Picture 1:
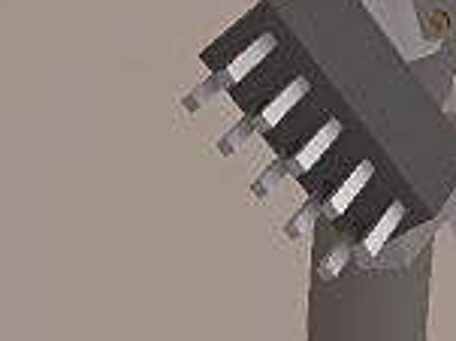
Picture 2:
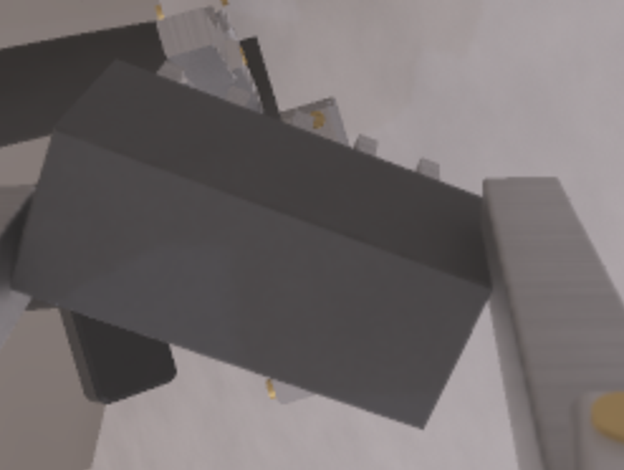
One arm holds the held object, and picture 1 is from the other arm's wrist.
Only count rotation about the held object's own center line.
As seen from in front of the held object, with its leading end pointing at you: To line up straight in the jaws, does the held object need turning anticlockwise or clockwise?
clockwise
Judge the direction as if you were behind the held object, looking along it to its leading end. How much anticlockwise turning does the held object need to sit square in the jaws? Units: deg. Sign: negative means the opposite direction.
22
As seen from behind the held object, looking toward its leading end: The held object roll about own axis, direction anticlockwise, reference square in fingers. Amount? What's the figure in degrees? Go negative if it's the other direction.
-22
